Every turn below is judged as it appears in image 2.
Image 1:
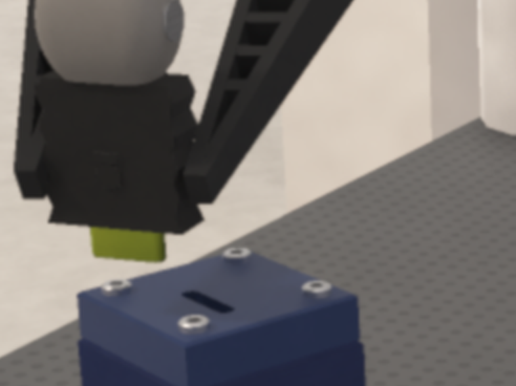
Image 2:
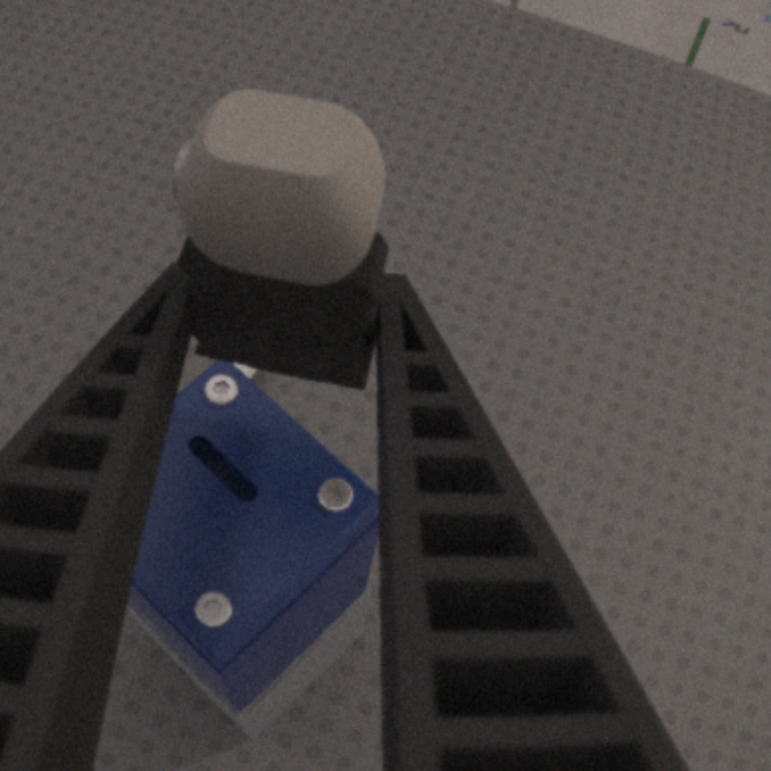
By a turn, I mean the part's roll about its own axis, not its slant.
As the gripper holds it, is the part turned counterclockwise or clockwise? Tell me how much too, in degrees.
10 degrees clockwise
